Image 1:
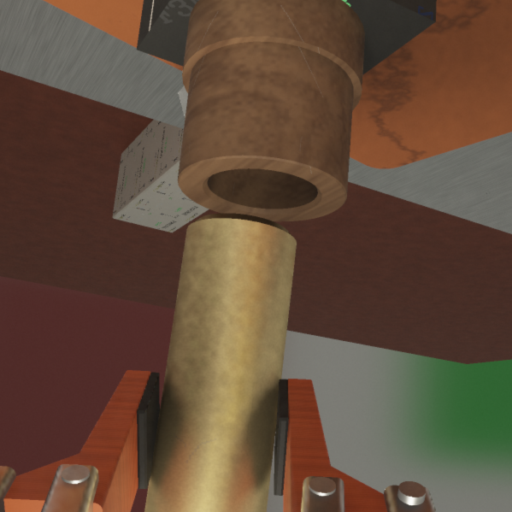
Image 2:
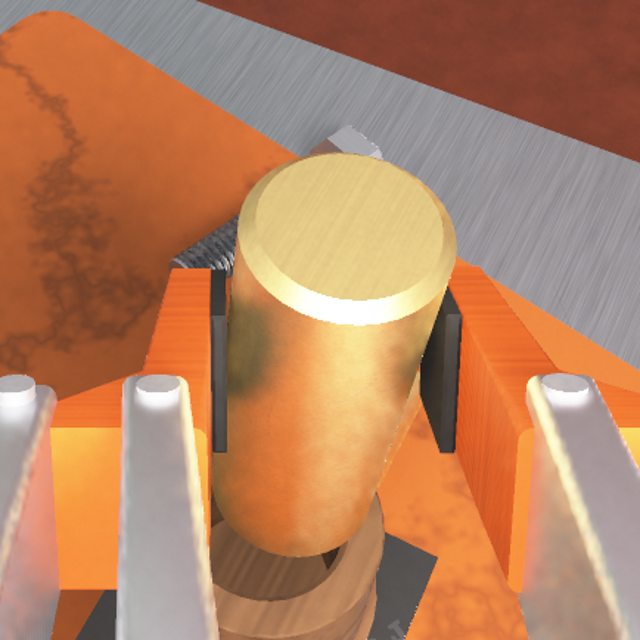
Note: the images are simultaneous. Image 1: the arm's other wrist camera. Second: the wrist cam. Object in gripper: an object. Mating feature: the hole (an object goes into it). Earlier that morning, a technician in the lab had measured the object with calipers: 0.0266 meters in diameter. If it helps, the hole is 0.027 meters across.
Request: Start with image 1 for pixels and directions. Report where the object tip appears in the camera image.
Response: (242, 229)

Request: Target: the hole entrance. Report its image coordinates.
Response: (262, 193)

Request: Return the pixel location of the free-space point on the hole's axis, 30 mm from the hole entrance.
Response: (251, 313)

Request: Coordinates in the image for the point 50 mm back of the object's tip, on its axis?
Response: (215, 438)

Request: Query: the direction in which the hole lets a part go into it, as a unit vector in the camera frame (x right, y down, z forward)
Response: [0.08, -0.97, 0.22]

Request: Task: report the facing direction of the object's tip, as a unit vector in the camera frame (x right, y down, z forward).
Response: [0.11, -0.97, 0.23]

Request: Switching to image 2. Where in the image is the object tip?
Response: (290, 485)

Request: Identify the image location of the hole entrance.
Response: (264, 519)

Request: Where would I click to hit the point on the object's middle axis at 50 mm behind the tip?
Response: (327, 319)

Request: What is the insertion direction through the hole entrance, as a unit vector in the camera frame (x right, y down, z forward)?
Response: [0.02, 0.61, 0.79]

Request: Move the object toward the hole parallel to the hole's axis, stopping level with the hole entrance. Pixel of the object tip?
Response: (286, 509)

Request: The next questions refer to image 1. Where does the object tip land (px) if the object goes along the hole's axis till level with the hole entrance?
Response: (246, 194)

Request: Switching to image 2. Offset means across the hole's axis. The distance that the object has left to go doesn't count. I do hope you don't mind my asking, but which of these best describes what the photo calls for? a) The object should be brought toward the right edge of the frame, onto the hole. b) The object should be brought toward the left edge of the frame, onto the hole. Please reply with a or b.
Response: b

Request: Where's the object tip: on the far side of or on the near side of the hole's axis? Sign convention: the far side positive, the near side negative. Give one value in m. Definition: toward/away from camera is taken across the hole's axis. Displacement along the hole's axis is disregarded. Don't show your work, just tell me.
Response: +0.0024

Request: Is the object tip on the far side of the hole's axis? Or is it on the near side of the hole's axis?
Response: far side

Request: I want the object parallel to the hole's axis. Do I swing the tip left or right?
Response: right

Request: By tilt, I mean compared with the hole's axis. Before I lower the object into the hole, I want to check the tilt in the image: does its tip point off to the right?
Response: No

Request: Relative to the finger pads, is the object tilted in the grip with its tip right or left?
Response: left

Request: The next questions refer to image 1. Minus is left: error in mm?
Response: -3.8 mm

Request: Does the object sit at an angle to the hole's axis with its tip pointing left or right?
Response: right

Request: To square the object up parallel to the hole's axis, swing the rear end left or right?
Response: right
